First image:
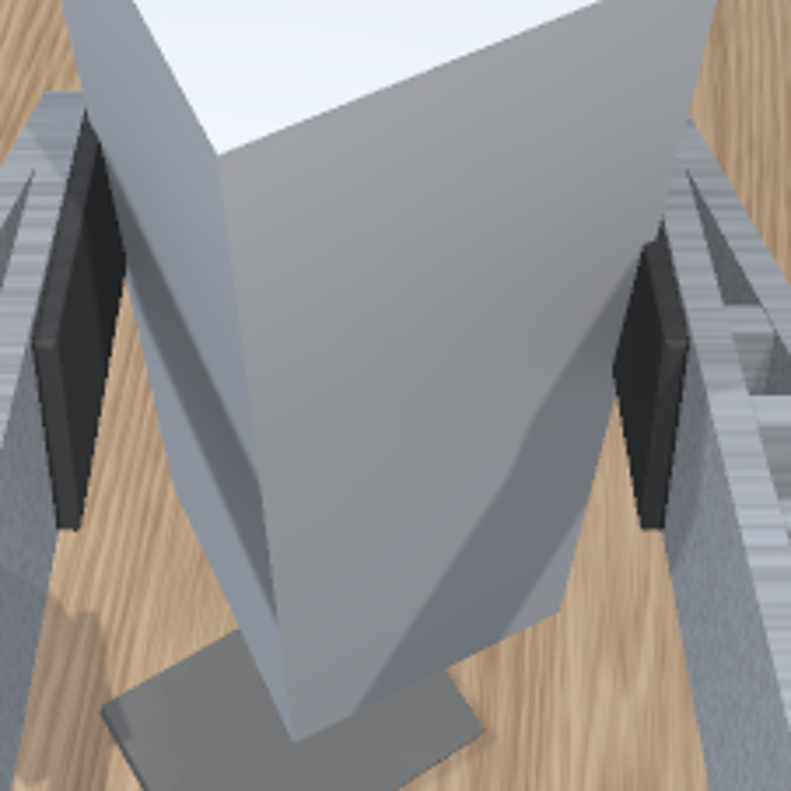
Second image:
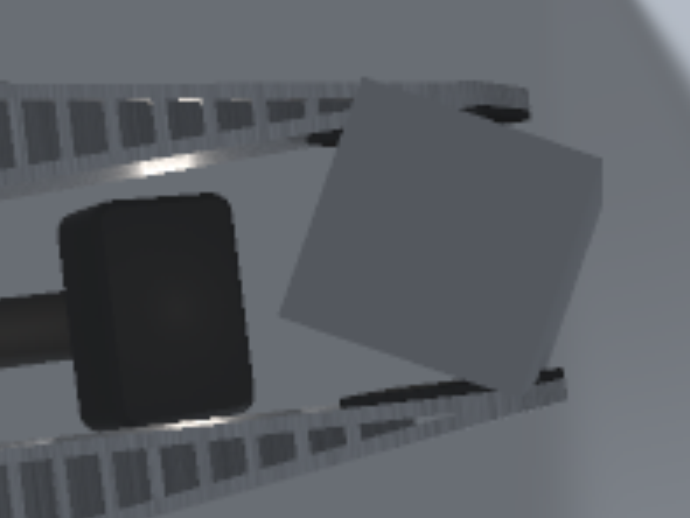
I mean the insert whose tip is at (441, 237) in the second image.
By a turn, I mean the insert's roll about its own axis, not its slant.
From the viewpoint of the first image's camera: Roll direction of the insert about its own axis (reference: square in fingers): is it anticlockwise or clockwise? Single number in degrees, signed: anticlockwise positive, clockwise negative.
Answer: 26
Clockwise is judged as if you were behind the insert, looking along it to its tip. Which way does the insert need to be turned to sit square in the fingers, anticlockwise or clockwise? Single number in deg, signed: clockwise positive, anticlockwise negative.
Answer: 26
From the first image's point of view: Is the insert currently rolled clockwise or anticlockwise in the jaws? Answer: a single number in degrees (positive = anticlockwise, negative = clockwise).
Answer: 26
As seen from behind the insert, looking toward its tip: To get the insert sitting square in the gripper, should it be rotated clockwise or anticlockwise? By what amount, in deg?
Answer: Clockwise, 26 degrees
